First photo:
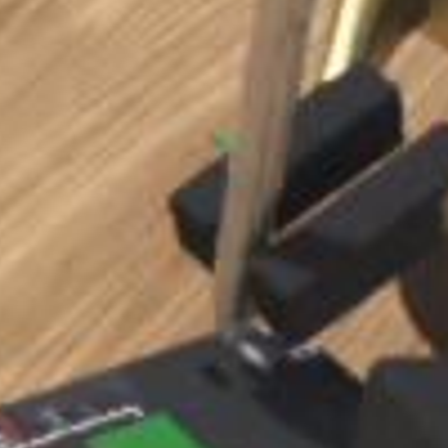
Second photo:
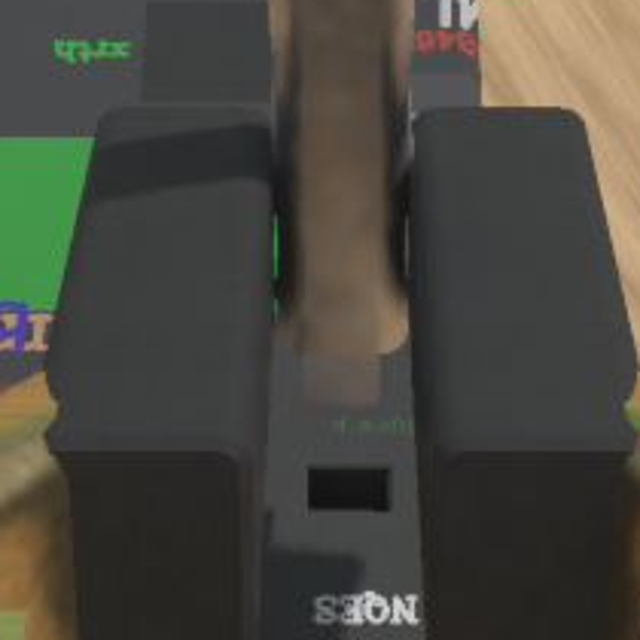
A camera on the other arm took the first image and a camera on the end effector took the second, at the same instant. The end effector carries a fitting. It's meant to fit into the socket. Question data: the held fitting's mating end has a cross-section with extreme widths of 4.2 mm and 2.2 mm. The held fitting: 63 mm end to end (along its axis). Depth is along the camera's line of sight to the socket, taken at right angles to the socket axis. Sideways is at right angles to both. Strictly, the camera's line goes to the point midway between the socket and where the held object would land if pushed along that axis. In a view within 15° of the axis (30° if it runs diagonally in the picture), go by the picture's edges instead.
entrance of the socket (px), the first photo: (218, 375)
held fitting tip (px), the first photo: (228, 335)
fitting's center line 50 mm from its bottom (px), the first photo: (278, 36)
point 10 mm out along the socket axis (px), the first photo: (236, 322)
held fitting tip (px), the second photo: (341, 394)
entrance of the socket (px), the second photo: (348, 488)
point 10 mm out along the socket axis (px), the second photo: (350, 400)
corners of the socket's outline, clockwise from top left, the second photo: (308, 467), (389, 467), (390, 509), (307, 509)
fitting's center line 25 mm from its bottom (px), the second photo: (341, 57)
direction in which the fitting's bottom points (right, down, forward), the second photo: [0.00, 0.72, 0.69]
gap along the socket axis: 9 mm
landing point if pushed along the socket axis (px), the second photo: (340, 469)
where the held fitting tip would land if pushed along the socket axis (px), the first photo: (213, 380)

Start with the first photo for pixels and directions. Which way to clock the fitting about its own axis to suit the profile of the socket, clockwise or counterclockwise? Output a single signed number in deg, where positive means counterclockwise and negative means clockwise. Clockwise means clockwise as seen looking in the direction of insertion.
0.0

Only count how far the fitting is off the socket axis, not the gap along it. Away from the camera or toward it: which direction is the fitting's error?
Toward the camera.

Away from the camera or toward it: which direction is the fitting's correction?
Away from the camera.

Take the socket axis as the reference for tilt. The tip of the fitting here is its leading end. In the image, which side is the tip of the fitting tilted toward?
Right

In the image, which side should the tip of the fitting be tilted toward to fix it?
Left

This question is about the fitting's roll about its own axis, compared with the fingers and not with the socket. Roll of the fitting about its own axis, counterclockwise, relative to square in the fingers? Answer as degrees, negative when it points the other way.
0.0

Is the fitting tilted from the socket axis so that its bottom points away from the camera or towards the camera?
away

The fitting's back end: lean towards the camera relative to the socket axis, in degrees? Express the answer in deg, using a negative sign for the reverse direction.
8.0

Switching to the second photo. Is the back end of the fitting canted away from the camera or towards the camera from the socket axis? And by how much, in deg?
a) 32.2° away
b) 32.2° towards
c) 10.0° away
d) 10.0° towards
c

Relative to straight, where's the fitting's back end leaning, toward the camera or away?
It's leaning away from the camera.

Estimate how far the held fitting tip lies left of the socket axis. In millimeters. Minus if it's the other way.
0

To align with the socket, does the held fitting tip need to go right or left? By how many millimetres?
0 mm
